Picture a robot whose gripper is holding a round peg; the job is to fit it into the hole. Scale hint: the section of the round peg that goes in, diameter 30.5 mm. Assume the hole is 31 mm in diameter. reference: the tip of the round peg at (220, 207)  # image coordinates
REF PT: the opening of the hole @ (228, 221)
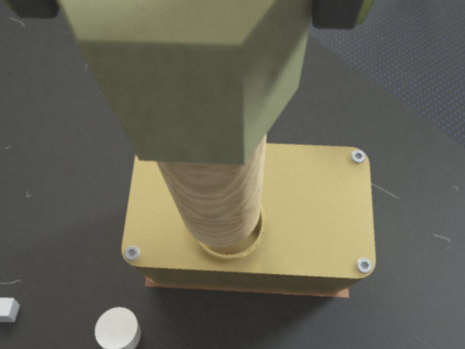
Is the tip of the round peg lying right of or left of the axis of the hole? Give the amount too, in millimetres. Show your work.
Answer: Tip at (220, 207), hole at (228, 221)
Gap along the axis ≈ 35.8 mm
Pushed straight in, it lands at (224, 230)
Its miss has a component of 4.1 px left
Scale that way ≈ 2.18 px/mm
Offset = 4.1 / 2.18 = 1.9 mm
=> left, 1.9 mm
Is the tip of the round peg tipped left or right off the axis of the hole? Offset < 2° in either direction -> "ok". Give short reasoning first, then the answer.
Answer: Tip at (220, 207)
50 mm back along its center line: (211, 156)
If it were straight, that would be at (212, 158)
The difference has a component of 1.1 px left
At about 3.43 px/mm, that's 1.1 / 3.43 = 0.3 mm
Its tail end leans asin(0.3 / 50) = 0° that way
=> ok
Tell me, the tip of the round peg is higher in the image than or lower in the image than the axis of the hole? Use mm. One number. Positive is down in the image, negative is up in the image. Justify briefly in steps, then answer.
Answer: Tip at (220, 207), hole at (228, 221)
Gap along the axis ≈ 35.8 mm
Pushed straight in, it lands at (224, 230)
Its miss has a component of 9.3 px down in the image
Scale that way ≈ 2.14 px/mm
Offset = 9.3 / 2.14 = 4.3 mm
=> 4.3
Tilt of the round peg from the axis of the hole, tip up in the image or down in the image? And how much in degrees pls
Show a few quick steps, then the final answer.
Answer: Tip at (220, 207)
50 mm back along its center line: (211, 156)
If it were straight, that would be at (212, 158)
The difference has a component of 1.6 px up in the image
At about 3.17 px/mm, that's 1.6 / 3.17 = 0.5 mm
Its tail end leans asin(0.5 / 50) = 1° that way, so its tip points down in the image
=> down, 1°
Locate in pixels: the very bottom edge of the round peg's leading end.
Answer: (220, 247)
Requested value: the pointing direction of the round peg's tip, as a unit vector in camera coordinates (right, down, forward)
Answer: [0.03, 0.41, 0.91]
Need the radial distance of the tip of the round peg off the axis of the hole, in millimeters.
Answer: 4.7 mm
